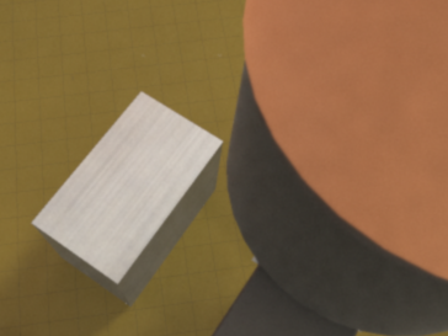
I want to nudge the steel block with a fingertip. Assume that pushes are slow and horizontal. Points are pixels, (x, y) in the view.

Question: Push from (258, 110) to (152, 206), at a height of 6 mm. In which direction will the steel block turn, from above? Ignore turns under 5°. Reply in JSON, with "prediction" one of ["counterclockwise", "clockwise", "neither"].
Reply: {"prediction": "neither"}
